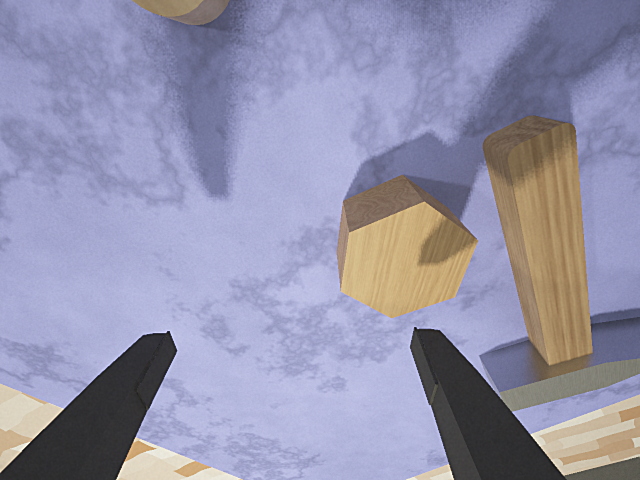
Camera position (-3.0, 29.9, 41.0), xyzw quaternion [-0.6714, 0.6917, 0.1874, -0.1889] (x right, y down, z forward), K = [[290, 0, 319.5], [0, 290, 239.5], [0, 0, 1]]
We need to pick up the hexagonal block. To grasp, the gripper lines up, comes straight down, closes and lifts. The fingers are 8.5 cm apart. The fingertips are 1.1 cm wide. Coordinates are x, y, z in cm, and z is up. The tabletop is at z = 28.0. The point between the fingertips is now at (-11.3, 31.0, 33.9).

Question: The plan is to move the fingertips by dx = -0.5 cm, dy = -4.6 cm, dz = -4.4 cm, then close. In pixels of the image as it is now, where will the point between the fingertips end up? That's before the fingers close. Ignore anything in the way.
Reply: (393, 271)

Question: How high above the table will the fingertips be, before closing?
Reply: 1.6 cm

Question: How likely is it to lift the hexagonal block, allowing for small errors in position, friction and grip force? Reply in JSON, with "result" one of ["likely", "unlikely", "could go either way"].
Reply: {"result": "likely"}

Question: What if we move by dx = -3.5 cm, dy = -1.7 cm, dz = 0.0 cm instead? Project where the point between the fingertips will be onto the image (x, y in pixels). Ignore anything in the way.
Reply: (340, 395)

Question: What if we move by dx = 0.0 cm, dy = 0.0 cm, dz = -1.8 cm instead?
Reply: (296, 303)

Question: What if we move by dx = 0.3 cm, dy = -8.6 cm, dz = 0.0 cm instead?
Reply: (535, 327)

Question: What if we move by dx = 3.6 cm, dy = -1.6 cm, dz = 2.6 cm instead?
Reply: (344, 320)
